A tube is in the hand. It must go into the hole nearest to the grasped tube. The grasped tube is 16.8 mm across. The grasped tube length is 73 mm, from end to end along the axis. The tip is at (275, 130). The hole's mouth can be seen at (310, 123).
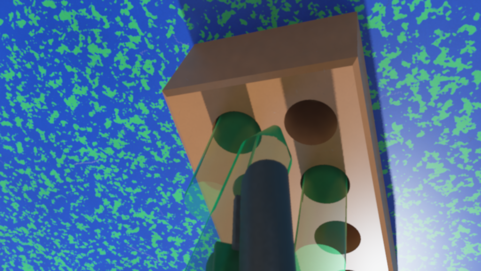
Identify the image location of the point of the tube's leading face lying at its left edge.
(269, 128)
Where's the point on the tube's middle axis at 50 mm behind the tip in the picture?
(234, 240)
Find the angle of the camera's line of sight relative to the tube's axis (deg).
36°
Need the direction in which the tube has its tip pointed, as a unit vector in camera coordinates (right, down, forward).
[0.26, -0.56, 0.78]
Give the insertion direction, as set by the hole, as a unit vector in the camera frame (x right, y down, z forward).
[0.19, -0.54, 0.82]
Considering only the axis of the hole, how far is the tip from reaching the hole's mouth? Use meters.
0.0132 m
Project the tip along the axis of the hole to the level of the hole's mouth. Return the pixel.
(280, 110)
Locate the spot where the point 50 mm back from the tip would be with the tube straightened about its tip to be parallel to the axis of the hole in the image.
(248, 236)
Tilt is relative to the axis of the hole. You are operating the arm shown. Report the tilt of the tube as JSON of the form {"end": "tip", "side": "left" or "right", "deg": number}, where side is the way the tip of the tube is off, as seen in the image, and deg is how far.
{"end": "tip", "side": "right", "deg": 4}
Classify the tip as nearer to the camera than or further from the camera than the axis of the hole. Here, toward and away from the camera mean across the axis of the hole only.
Nearer
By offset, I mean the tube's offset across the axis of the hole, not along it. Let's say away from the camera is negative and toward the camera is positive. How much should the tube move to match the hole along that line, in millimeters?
-2.7 mm
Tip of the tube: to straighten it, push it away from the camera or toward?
Away
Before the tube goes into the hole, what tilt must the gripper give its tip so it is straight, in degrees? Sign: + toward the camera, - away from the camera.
-3°
